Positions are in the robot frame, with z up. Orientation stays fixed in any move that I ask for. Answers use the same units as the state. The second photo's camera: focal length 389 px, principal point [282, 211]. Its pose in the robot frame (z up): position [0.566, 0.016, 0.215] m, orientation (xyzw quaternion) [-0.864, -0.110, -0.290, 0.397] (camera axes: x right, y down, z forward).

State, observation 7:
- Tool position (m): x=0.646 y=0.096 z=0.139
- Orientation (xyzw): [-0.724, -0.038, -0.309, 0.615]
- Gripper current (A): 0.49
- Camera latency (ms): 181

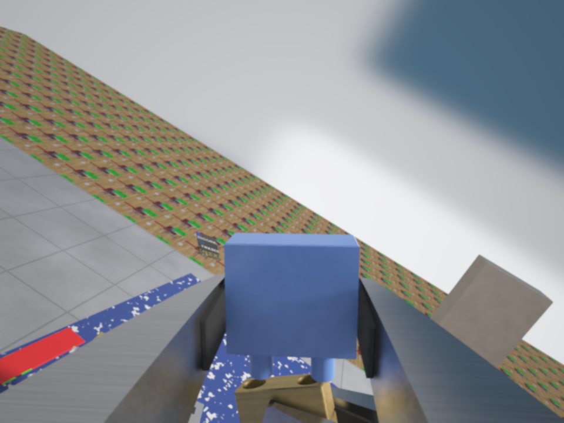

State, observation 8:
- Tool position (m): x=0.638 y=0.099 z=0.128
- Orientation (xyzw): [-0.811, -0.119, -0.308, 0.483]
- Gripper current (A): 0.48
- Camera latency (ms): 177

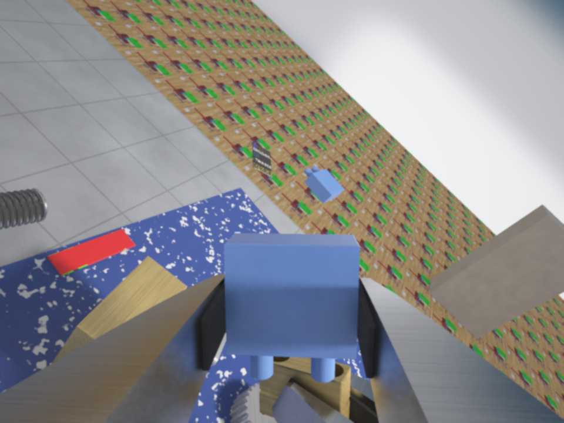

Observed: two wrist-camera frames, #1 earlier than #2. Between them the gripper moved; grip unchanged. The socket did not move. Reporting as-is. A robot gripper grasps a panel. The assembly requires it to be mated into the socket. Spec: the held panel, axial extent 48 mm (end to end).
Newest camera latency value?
177 ms

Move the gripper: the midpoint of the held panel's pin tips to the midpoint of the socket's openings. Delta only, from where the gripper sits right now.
x=0.008 y=0.008 z=-0.002

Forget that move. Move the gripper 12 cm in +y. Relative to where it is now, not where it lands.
x=0.000 y=0.120 z=0.000
